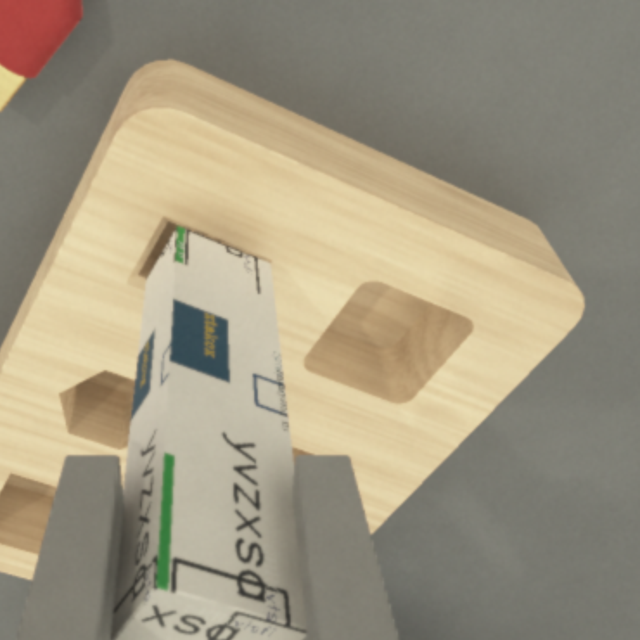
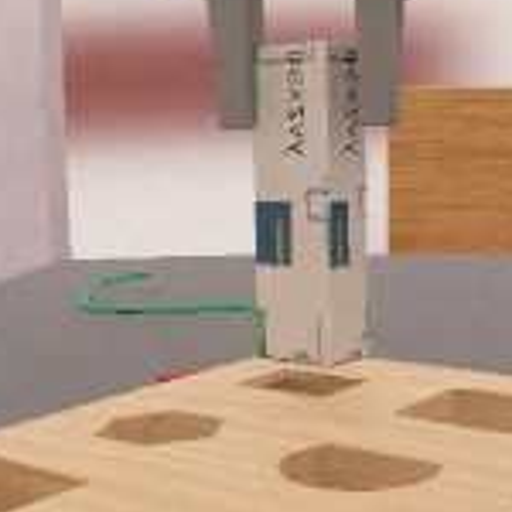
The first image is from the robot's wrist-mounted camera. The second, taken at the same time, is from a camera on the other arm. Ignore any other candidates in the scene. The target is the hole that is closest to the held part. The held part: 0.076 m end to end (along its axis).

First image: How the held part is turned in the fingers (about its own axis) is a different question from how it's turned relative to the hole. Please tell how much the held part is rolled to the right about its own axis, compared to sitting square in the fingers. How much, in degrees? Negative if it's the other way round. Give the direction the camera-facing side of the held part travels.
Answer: 27
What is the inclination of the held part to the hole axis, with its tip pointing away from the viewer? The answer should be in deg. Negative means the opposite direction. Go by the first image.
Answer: 0
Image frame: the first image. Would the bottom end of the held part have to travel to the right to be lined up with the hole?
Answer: no
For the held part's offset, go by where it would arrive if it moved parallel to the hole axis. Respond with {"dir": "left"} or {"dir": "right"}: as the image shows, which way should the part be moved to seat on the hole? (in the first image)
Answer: {"dir": "left"}
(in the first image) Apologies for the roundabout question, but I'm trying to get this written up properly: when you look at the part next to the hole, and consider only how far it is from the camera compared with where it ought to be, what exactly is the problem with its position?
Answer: It's too close to the camera
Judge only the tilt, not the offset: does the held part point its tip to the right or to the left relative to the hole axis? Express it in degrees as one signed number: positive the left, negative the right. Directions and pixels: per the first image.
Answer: 0
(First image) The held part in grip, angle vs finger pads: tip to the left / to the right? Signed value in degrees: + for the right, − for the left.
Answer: 0
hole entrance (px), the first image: (198, 272)
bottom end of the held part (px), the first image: (208, 270)
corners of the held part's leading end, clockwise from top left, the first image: (177, 224), (270, 262), (236, 313), (146, 278)
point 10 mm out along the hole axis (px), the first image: (197, 301)
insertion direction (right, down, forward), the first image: [0.00, -0.51, 0.86]
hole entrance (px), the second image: (302, 382)
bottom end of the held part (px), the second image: (313, 357)
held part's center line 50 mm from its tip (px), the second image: (309, 152)
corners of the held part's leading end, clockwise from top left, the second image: (258, 358), (297, 347), (368, 356), (331, 367)
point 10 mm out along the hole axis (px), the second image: (301, 341)
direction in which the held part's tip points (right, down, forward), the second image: [0.02, 0.95, 0.30]
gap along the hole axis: 5.3 mm
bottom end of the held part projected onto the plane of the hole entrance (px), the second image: (313, 378)
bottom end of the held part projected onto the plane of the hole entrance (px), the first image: (208, 255)
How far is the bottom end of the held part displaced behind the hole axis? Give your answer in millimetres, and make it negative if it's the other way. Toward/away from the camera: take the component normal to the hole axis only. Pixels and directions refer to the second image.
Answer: 4.1
